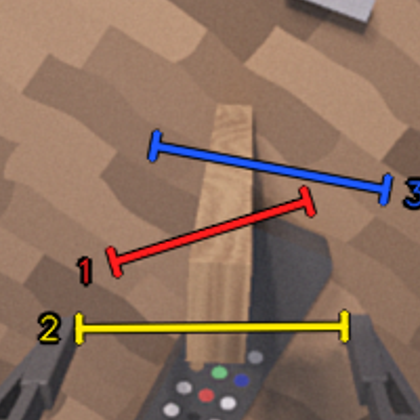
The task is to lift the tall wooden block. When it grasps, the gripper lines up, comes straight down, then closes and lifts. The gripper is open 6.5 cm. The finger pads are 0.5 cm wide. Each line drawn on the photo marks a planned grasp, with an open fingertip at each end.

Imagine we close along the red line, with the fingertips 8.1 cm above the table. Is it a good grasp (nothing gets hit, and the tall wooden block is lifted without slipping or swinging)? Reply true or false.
true
